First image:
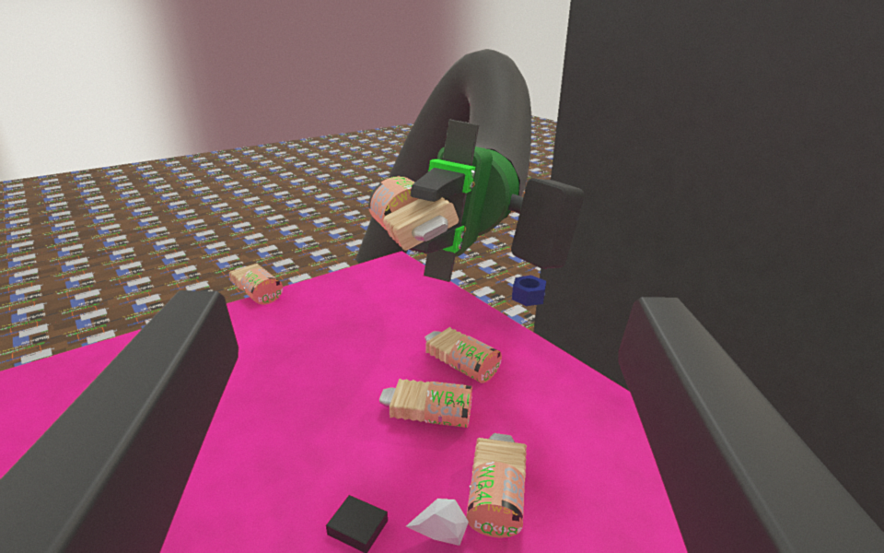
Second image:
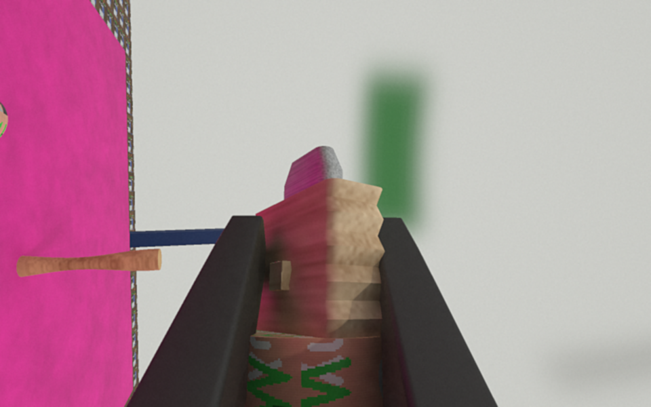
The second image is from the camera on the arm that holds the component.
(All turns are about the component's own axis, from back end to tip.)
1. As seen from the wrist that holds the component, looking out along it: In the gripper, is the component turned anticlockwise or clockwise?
clockwise
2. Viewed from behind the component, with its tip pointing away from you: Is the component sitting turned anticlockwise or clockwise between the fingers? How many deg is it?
32° clockwise
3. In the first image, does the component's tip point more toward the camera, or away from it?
toward
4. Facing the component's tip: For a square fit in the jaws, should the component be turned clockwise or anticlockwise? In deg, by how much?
32° clockwise
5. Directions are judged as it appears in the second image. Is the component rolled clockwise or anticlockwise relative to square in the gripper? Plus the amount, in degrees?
32° clockwise
